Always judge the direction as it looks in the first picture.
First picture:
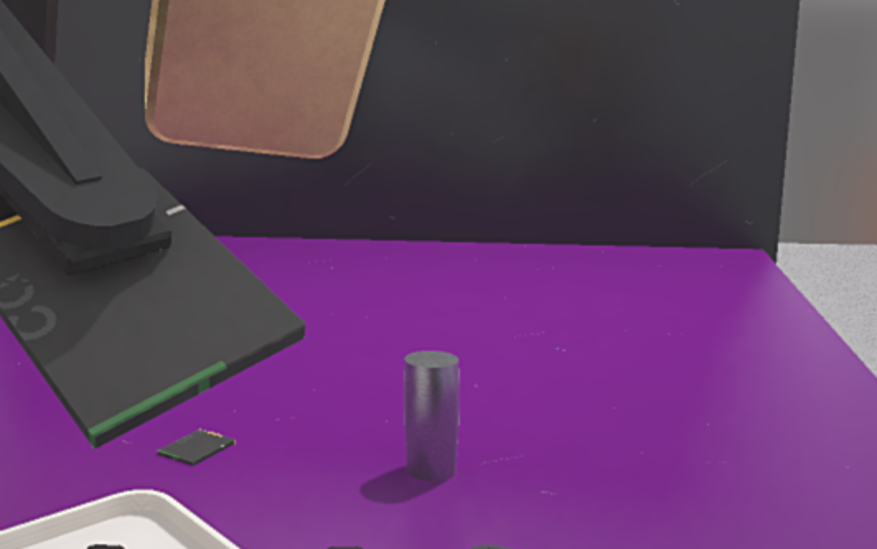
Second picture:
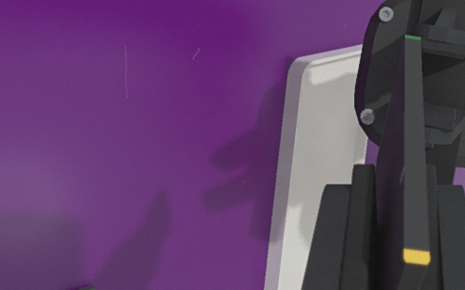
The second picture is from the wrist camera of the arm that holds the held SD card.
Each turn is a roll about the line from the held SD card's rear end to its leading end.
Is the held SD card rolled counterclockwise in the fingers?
yes
